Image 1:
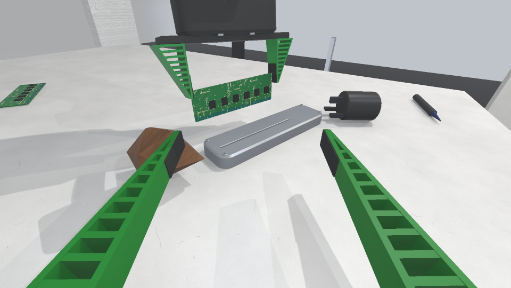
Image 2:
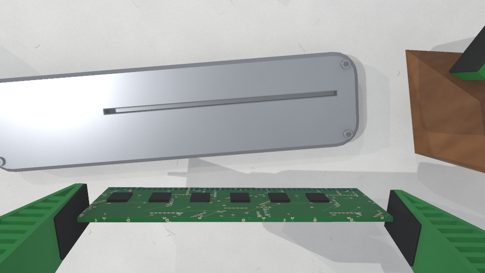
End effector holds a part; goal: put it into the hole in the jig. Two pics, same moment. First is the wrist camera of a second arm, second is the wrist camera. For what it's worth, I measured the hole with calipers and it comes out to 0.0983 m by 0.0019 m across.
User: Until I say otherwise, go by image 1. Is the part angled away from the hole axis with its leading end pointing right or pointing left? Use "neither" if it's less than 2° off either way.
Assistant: Right
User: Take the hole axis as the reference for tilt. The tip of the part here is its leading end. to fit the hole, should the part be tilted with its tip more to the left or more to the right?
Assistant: left
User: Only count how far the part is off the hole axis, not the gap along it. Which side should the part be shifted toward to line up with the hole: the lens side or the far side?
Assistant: the lens side
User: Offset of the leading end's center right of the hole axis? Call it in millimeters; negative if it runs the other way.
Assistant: -25
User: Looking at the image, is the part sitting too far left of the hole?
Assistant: Yes
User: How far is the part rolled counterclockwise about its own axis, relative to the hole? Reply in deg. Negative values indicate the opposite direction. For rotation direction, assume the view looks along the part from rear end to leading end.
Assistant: -6
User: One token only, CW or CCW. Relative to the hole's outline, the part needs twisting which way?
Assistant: CCW
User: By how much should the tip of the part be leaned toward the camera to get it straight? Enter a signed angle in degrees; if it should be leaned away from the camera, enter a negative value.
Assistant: 2°
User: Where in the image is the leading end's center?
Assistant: (236, 109)
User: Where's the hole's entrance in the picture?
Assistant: (259, 131)
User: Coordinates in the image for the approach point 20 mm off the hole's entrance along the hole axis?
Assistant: (260, 114)
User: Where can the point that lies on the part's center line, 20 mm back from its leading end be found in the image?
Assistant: (235, 92)
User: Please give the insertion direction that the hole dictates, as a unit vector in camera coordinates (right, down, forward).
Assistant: [-0.04, 0.84, 0.54]
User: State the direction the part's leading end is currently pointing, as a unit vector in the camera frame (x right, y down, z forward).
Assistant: [0.00, 0.82, 0.57]
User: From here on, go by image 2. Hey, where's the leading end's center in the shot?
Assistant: (235, 189)
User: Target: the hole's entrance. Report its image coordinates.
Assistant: (220, 102)
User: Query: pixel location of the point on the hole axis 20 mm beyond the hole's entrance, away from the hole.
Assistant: (217, 105)
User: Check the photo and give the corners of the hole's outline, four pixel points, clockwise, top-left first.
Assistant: (109, 109), (331, 91), (332, 95), (109, 113)
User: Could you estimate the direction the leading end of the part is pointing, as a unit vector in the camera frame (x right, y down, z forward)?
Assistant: [-0.06, -0.15, 0.99]
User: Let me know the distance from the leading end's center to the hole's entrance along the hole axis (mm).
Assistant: 14
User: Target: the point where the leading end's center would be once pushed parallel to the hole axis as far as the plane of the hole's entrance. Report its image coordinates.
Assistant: (235, 179)
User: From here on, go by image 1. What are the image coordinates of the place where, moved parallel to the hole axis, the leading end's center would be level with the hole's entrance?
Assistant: (236, 121)
